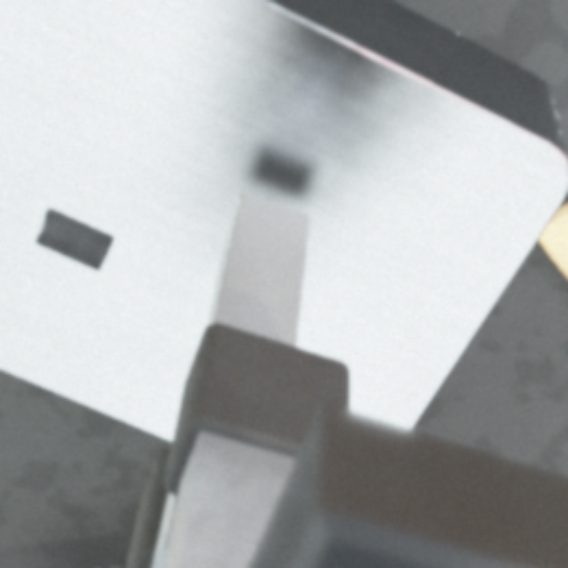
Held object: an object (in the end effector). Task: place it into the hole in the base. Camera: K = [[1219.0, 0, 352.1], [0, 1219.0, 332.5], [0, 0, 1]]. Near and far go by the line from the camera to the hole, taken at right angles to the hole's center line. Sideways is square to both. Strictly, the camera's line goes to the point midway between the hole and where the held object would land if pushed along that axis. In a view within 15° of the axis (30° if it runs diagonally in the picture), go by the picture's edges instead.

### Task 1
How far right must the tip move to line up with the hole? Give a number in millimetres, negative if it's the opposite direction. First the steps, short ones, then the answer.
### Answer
Tip at (269, 223), hole at (74, 239)
Gap along the axis ≈ 7.7 mm
Pushed straight in, it lands at (275, 197)
Its miss has a component of 170.3 px right
Scale that way ≈ 7.32 px/mm
Offset = 170.3 / 7.32 = 23.3 mm
Final answer: -23.3
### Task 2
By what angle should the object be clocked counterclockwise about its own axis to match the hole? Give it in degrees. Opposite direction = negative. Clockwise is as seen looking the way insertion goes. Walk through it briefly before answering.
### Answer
Across its tip, its midline runs from (233, 211) to (304, 234)
Matched to the hole, that would run from (235, 208) to (302, 237)
So it's rolled about 6° counterclockwise
Final answer: -6
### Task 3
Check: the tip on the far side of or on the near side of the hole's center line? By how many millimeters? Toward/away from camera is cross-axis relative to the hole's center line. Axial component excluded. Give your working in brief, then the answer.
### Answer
Tip at (269, 223), hole at (74, 239)
Gap along the axis ≈ 7.7 mm
Pushed straight in, it lands at (275, 197)
Its miss has a component of 116.1 px to the near side
Scale that way ≈ 6.32 px/mm
Offset = 116.1 / 6.32 = 18.4 mm
Final answer: 18.4 mm to the near side
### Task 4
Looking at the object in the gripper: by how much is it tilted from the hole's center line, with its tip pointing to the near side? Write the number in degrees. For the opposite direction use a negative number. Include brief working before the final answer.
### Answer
If it were straight, the object would be seen about 28° from end-on
It's seen about 30° from end-on
Its back end leans 30 - 28 = 2° to the far side, so its tip points to the near side
Final answer: 2
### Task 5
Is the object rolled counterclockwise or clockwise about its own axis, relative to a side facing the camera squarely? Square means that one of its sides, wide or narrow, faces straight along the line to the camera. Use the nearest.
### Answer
Clockwise
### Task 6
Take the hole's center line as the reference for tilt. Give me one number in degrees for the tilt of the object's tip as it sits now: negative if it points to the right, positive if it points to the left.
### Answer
+3°
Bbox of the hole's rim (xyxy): [33, 206, 115, 272]
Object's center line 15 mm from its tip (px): (259, 284)
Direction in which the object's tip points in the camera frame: [0.03, -0.57, 0.82]
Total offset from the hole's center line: 29.7 mm
